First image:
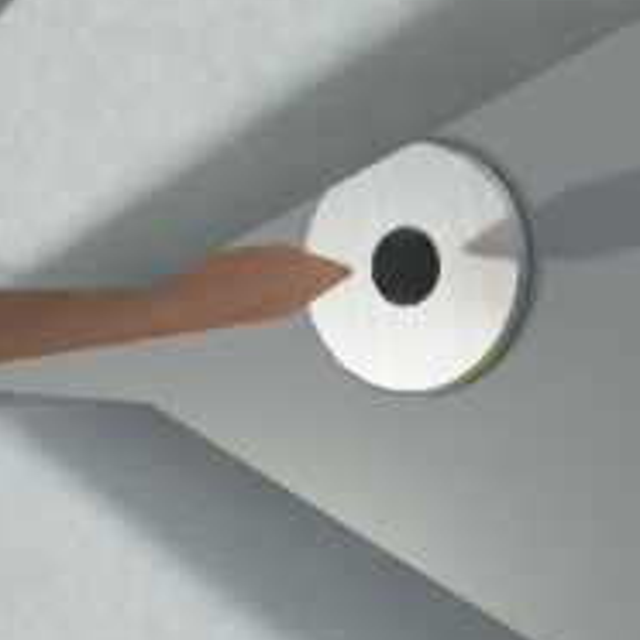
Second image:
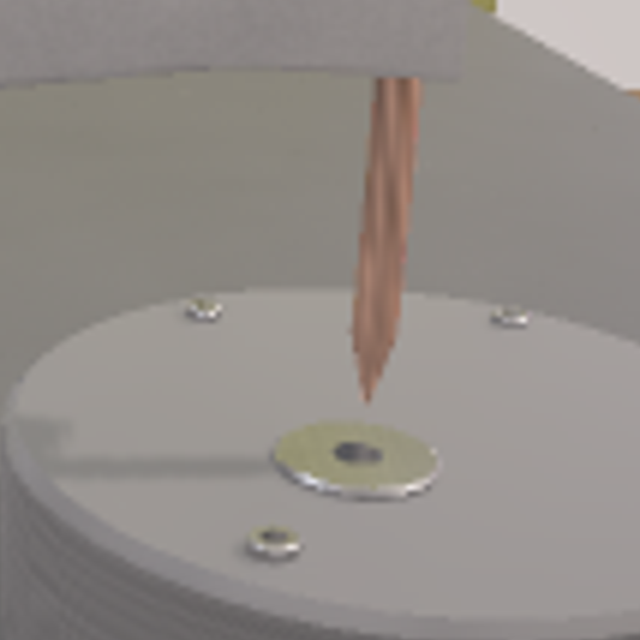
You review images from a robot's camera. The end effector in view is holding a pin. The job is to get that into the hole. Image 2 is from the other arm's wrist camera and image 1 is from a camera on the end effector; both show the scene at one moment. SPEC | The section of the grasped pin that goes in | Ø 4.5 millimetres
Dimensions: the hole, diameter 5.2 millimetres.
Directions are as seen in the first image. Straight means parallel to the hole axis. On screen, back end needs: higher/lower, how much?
Higher, 6°
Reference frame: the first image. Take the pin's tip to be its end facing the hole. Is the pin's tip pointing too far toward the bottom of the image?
No
